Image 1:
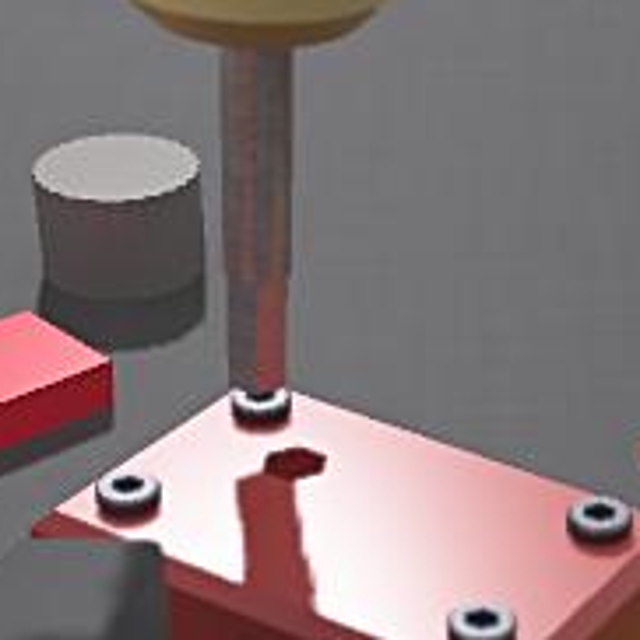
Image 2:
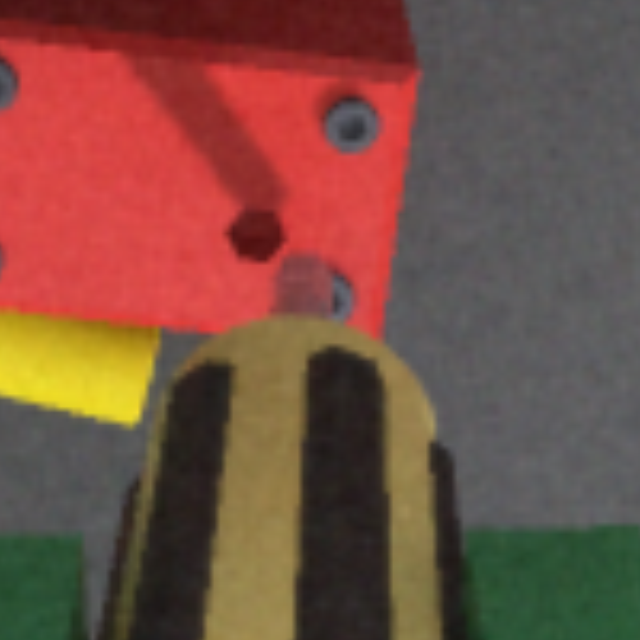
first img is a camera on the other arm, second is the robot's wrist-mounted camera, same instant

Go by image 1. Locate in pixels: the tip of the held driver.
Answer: (257, 381)
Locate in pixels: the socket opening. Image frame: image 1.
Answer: (294, 463)
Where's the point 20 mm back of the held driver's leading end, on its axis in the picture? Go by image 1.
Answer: (256, 148)
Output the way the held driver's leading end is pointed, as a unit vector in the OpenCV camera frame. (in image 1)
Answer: [-0.07, 0.82, 0.56]
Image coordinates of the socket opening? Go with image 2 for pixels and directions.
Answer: (256, 235)
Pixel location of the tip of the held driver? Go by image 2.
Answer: (303, 275)
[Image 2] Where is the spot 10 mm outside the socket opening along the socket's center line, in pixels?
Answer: (256, 275)
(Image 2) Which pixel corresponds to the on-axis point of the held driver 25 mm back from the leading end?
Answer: (296, 396)
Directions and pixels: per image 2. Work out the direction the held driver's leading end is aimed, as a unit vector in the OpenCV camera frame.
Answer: [0.01, -0.35, 0.94]
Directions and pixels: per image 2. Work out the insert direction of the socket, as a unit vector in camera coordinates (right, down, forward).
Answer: [-0.02, -0.33, 0.94]
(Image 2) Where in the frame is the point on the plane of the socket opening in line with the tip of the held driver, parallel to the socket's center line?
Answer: (302, 253)
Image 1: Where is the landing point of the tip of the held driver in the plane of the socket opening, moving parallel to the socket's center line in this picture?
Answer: (260, 441)
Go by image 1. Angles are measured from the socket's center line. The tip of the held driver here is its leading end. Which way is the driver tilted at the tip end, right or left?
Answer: Left
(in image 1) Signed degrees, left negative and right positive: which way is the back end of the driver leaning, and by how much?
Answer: +3°
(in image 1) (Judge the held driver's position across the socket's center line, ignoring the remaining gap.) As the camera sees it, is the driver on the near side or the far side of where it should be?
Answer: the far side
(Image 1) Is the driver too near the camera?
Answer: No
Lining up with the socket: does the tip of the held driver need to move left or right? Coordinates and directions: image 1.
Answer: right
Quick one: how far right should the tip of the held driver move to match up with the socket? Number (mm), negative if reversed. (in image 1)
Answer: 2.6
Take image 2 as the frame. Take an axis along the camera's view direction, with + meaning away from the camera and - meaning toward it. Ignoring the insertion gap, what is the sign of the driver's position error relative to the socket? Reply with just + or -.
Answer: +
